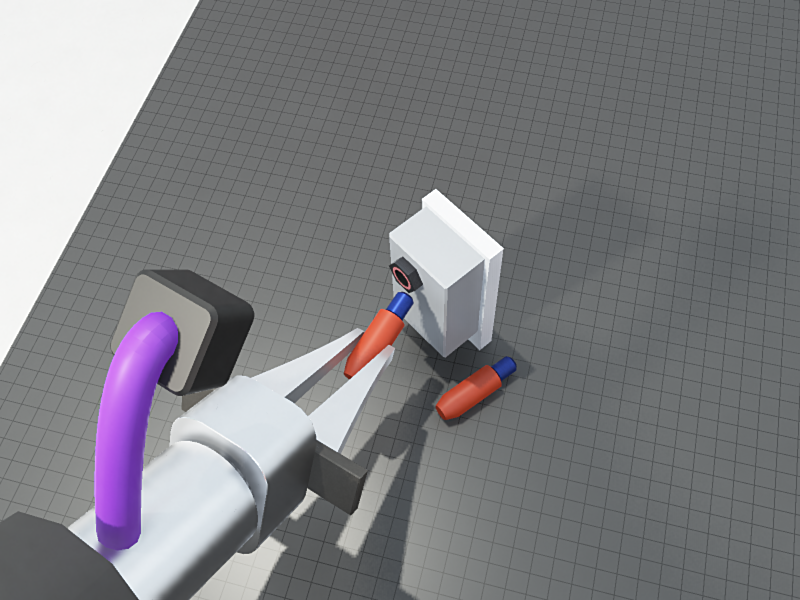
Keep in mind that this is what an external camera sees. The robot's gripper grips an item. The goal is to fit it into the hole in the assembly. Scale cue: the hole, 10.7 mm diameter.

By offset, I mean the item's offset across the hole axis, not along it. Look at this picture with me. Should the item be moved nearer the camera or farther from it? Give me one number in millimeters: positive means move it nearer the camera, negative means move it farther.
+2.7 mm

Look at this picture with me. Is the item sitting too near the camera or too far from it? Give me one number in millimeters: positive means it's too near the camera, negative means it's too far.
-2.7 mm

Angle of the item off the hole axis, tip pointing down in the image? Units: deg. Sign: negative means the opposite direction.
-18

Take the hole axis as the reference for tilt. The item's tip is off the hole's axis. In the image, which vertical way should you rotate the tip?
Down

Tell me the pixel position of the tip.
(406, 295)

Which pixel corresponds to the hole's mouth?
(401, 278)

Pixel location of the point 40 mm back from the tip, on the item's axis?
(363, 360)

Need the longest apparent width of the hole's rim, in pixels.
21 px

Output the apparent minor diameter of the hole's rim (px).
7 px

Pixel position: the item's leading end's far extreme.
(405, 297)

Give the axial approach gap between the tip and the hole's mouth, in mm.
2.6 mm

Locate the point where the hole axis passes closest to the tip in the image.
(397, 281)

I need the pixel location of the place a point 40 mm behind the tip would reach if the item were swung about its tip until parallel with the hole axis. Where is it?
(345, 343)

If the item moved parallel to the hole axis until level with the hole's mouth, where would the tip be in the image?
(410, 292)
